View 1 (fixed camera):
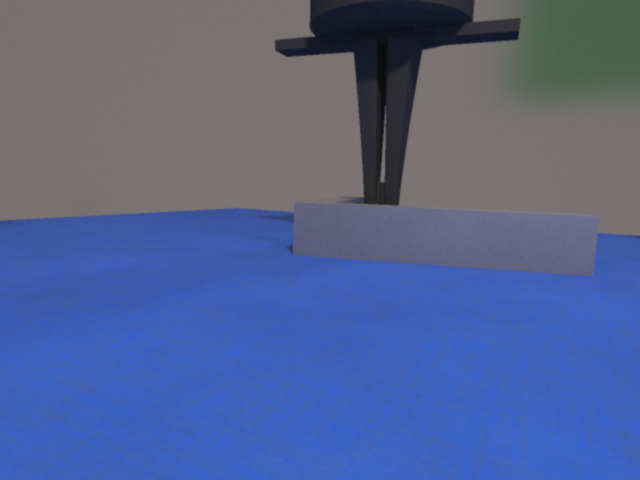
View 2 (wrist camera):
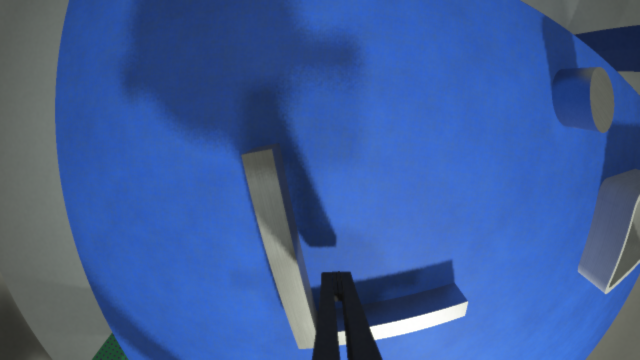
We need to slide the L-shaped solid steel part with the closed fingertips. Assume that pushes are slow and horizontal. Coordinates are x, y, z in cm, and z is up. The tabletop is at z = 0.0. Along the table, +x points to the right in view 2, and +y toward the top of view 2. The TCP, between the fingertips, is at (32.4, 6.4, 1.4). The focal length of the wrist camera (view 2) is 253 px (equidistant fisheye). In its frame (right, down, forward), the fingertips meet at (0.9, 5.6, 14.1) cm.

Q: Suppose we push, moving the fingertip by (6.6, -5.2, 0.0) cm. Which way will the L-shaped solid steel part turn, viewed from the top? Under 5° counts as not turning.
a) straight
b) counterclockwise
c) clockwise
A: c

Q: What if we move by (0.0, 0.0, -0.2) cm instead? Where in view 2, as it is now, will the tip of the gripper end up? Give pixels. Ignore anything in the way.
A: (335, 273)

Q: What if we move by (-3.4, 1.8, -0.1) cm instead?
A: (276, 248)
